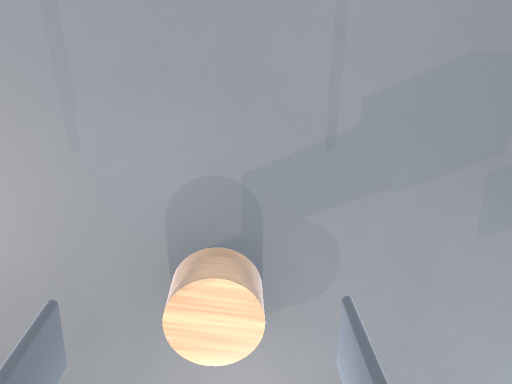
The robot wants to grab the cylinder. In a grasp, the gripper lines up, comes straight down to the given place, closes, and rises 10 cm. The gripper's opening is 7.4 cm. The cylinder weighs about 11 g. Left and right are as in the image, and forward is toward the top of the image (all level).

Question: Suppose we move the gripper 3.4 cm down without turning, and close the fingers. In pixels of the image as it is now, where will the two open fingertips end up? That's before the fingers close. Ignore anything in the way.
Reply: (98, 271) and (317, 269)

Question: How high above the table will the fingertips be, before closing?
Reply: 0.7 cm

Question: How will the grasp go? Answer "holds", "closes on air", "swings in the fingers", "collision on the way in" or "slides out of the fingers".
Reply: holds

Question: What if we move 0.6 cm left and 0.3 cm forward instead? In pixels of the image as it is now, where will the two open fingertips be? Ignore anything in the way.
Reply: (38, 323) and (315, 319)
